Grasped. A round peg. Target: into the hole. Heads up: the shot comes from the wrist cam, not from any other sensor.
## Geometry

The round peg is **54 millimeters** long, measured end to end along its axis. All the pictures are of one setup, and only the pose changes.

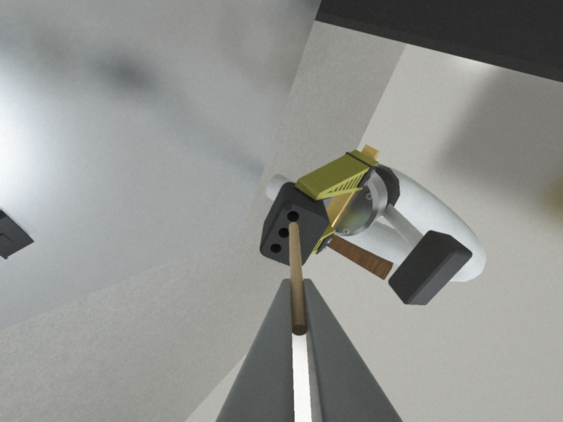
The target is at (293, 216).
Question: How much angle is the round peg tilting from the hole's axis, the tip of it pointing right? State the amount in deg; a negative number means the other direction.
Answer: 0
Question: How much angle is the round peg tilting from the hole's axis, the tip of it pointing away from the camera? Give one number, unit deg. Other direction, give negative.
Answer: 0
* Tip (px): (293, 226)

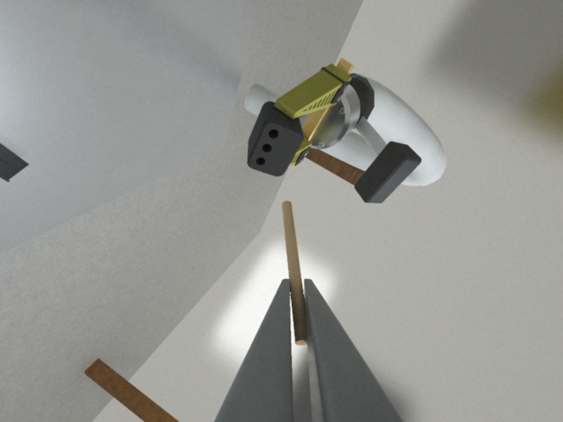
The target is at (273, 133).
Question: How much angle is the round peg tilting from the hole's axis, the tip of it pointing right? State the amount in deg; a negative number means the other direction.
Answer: 0
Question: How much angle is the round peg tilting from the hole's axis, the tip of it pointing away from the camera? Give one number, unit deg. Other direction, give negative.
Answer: 0
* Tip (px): (286, 204)

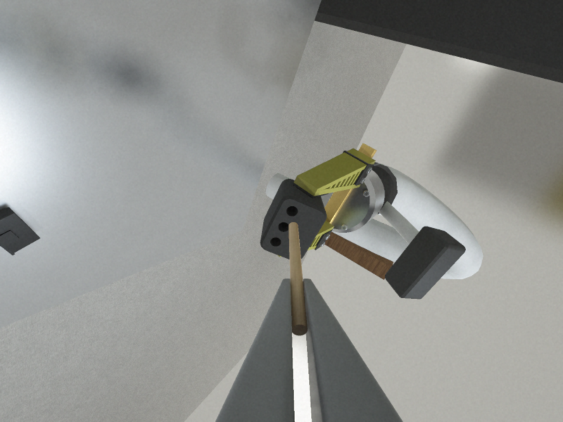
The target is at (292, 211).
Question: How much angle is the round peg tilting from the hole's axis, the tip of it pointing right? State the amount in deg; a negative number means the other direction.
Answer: 0
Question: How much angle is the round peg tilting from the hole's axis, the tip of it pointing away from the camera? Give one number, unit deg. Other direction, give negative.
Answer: 0
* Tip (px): (293, 226)

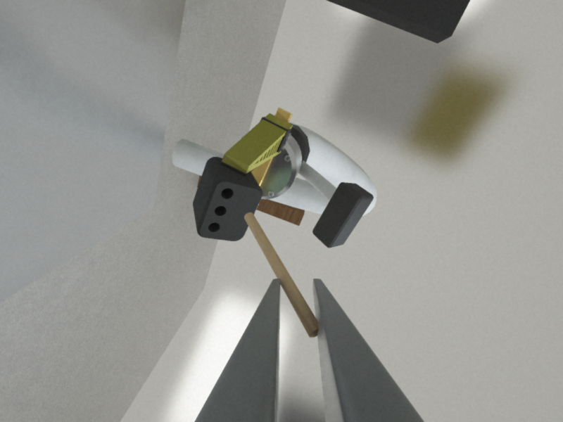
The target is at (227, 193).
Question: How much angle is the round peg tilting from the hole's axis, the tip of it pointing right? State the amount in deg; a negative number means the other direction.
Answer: -4
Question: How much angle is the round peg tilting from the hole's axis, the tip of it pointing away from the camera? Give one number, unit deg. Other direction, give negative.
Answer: -4
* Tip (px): (248, 216)

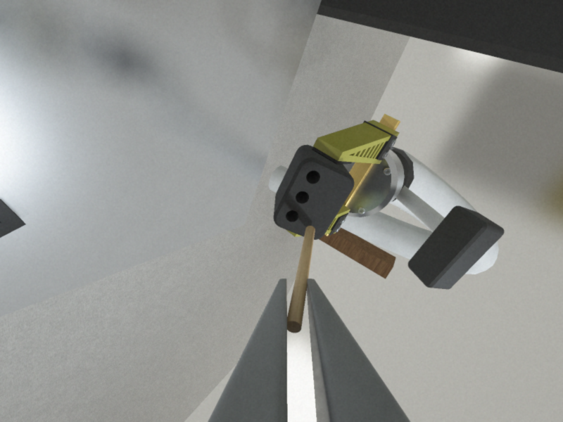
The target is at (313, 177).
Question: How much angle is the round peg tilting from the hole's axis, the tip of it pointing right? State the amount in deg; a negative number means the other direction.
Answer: +9
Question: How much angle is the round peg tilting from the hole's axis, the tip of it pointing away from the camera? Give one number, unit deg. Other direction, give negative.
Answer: +5
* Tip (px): (310, 229)

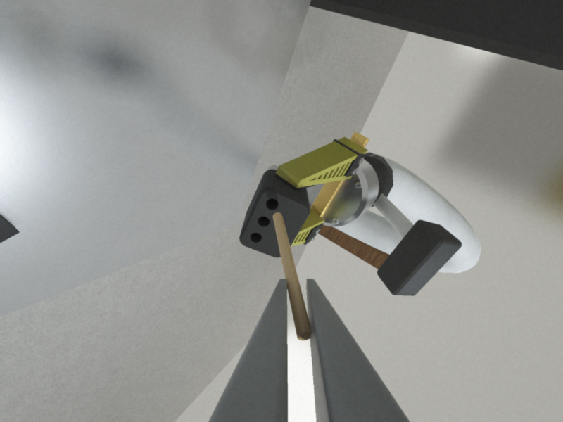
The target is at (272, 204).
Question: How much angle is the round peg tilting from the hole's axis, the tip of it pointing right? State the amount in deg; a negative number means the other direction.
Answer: -10
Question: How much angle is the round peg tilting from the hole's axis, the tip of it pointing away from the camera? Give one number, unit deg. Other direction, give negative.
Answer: -6
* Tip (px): (277, 216)

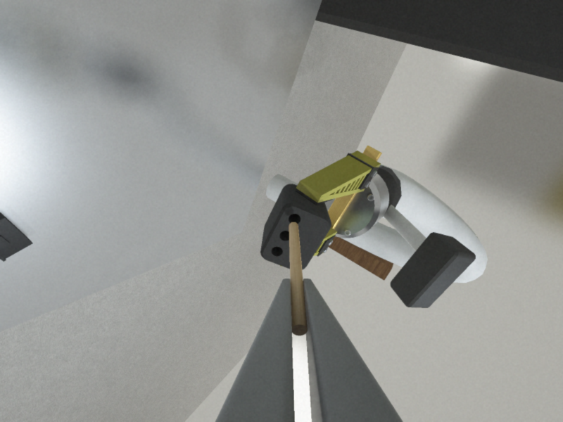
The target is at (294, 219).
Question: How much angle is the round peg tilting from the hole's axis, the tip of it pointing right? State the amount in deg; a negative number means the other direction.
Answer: 0
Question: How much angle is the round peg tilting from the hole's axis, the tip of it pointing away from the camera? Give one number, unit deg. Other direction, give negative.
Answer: 0
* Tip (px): (293, 226)

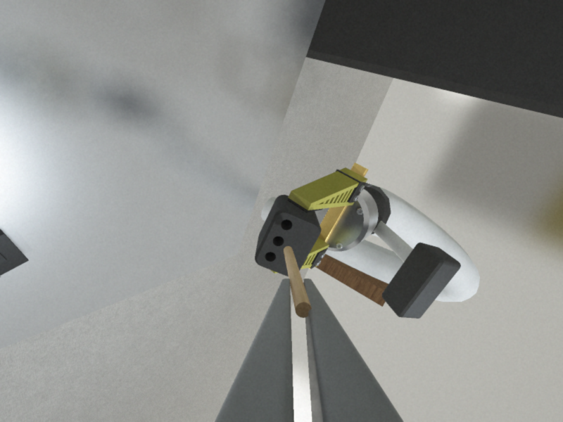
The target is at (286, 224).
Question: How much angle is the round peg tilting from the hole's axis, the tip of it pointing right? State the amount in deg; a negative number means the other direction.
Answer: -3
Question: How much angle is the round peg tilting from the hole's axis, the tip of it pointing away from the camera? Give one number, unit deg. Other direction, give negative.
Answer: +13
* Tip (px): (288, 250)
